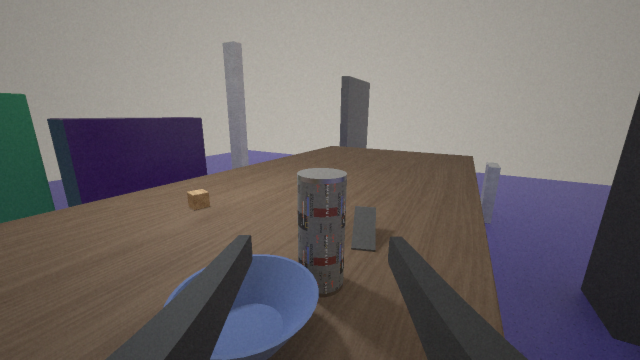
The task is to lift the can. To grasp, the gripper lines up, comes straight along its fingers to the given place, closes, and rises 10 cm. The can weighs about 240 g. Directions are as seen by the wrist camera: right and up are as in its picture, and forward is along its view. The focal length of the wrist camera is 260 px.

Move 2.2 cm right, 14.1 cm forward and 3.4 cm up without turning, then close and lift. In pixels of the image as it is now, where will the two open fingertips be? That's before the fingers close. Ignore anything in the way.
[307, 180] and [373, 181]

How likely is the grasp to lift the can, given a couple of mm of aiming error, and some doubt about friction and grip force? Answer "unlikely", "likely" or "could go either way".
unlikely
